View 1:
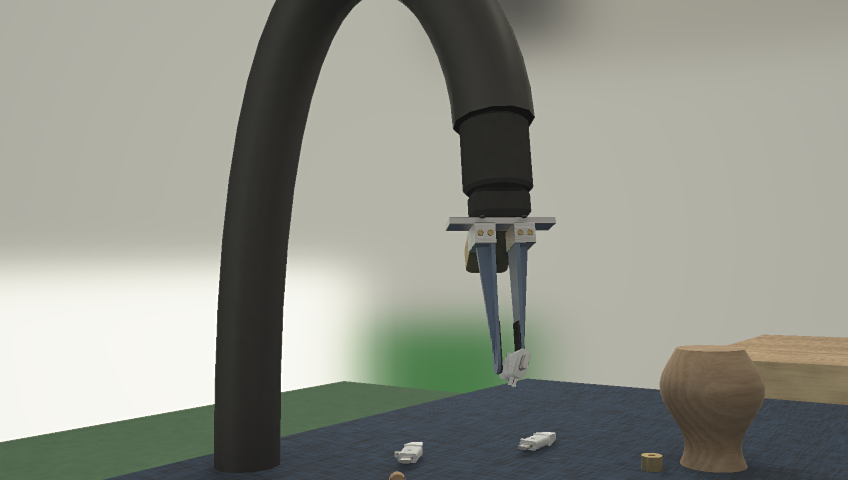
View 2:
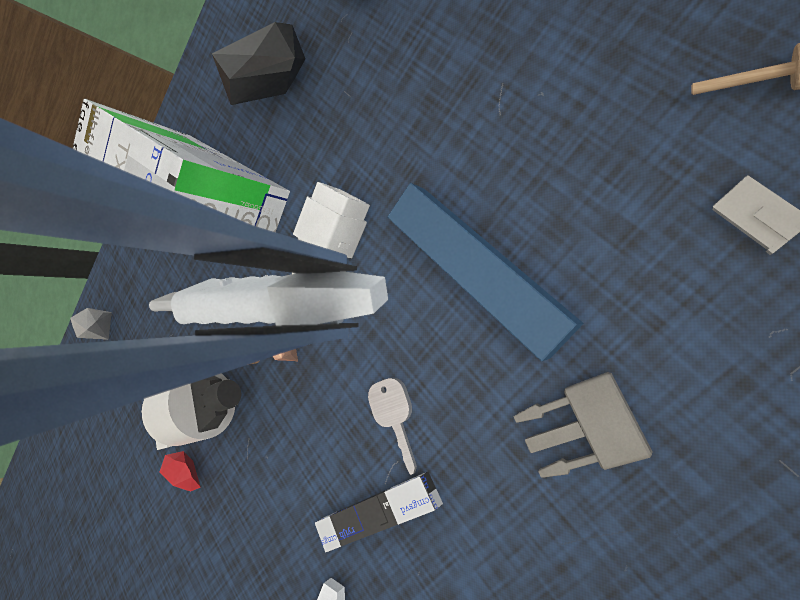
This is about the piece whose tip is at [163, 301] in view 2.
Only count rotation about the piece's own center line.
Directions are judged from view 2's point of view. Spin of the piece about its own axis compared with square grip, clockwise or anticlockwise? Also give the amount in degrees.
Anticlockwise, 19.9 deg
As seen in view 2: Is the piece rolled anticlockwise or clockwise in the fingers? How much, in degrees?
Anticlockwise, 19.9 deg
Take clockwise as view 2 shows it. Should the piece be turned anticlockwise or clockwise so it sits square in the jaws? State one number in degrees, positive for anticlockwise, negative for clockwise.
-19.9
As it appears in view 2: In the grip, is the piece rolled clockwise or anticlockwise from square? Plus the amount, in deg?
Anticlockwise, 19.9 deg
